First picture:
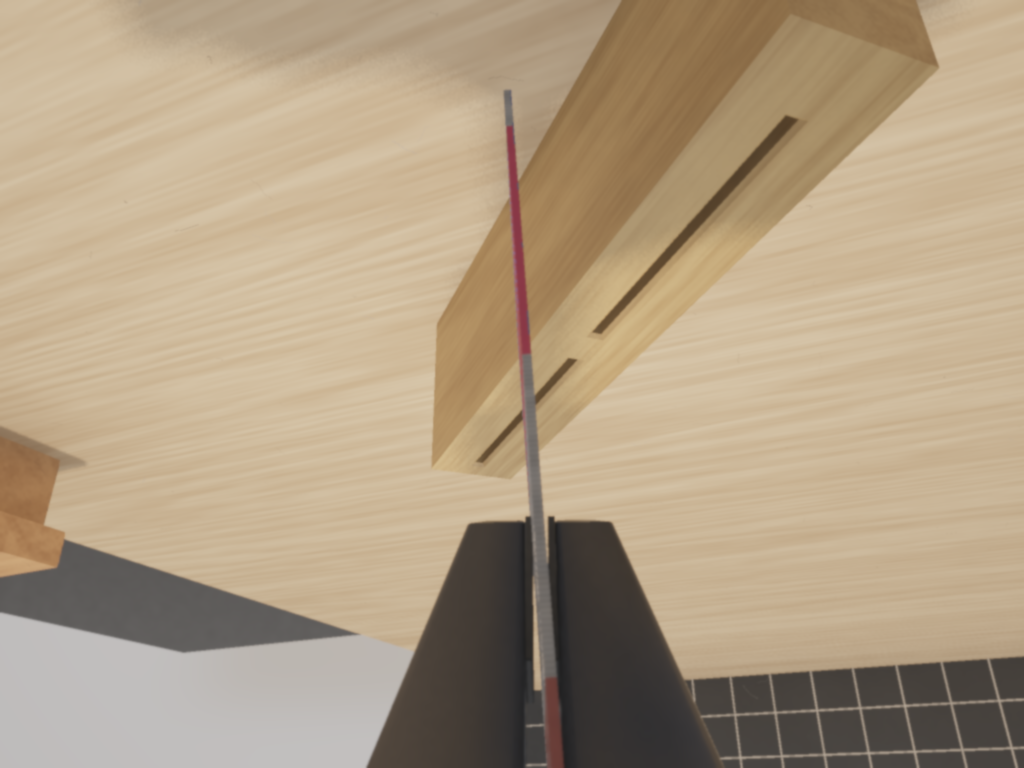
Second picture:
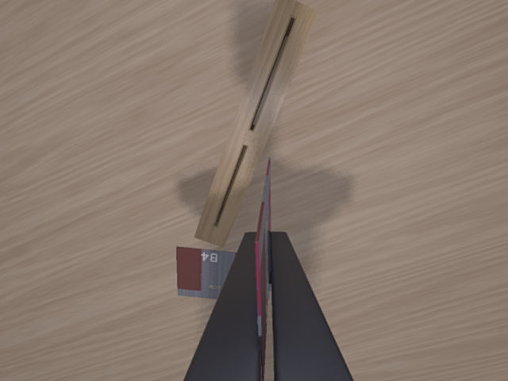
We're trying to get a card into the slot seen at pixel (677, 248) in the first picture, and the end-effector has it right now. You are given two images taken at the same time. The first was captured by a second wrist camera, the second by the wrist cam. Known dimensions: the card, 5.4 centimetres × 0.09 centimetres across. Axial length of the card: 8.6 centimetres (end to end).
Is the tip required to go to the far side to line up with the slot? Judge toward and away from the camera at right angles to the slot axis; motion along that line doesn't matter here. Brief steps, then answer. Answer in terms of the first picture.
The first picture: tip at (514, 236), slot at (677, 248)
The second picture: tip at (270, 202), slot at (229, 189)
Let g be the gap along the axis, d the offset away from the first picture's camera, and s the offset to the right in the first picture
s ≈ -23.4 mm
In the first picture it looks -5.2 mm out along the axis: 0.81 g + 0.58 d + 0.07 s = -5.2
In the second picture it looks -2.2 mm out along the axis: 0.37 g - 0.8 d + 0.48 s = -2.2
Solving: g = 2.8 mm, d = -10.0 mm
Final answer: Yes

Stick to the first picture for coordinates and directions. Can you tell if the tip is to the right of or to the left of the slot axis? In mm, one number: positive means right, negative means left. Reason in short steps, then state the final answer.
Tip at (514, 236), slot at (677, 248)
Gap along the axis ≈ 2.7 mm
Pushed straight in, it lands at (514, 220)
Its miss has a component of 160.2 px left
Scale that way ≈ 6.85 px/mm
Offset = 160.2 / 6.85 = 23.4 mm
Final answer: -23.4

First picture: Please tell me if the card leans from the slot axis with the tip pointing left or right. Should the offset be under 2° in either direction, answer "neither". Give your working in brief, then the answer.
Tip at (514, 236)
50 mm back along its center line: (539, 588)
If it were straight, that would be at (519, 589)
The difference has a component of 20.4 px right
At about 8.73 px/mm, that's 20.4 / 8.73 = 2.3 mm
Its rear end leans asin(2.3 / 50) = 3° that way, so its tip points left
Final answer: Left

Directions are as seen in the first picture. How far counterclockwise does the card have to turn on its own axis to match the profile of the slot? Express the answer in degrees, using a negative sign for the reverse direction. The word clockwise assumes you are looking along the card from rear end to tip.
-23
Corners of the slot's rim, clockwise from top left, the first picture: (784, 121), (798, 125), (602, 336), (592, 334)
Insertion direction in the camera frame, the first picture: [-0.01, -0.89, 0.46]
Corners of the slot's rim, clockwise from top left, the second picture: (243, 146), (246, 147), (216, 226), (213, 225)
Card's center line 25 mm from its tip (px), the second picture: (268, 222)
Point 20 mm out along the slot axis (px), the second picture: (223, 202)
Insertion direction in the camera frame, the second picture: [0.03, -0.35, 0.94]
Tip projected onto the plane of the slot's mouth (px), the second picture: (270, 200)

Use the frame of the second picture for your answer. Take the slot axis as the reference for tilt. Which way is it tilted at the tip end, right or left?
right

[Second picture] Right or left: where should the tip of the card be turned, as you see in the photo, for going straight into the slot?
left
